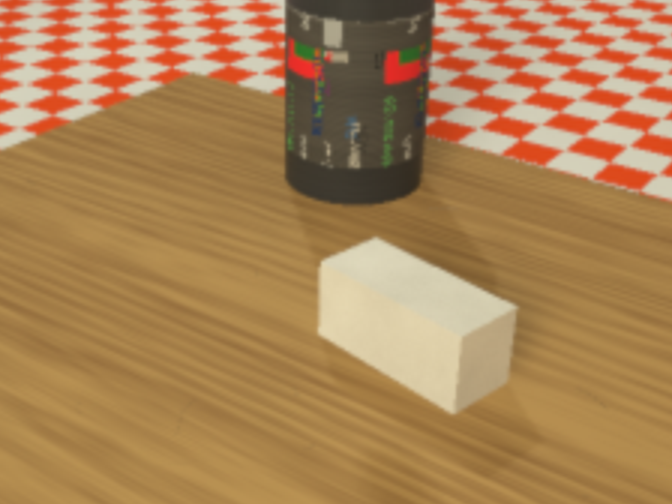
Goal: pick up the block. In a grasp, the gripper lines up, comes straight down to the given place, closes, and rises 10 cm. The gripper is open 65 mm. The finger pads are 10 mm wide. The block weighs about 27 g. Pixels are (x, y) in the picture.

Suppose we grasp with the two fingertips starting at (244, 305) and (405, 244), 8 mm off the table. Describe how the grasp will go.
The fingers miss it, and close on air.
